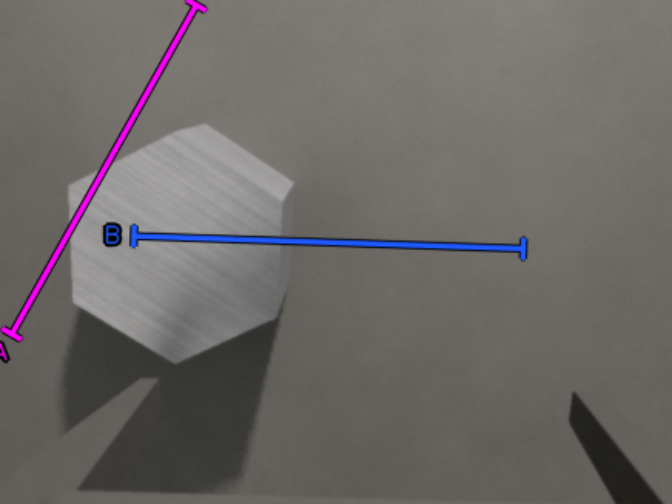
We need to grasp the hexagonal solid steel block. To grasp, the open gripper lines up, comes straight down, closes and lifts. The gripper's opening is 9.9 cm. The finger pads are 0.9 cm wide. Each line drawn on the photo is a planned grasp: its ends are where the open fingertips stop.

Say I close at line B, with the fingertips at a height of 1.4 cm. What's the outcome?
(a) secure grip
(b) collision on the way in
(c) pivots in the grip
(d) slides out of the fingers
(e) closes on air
b
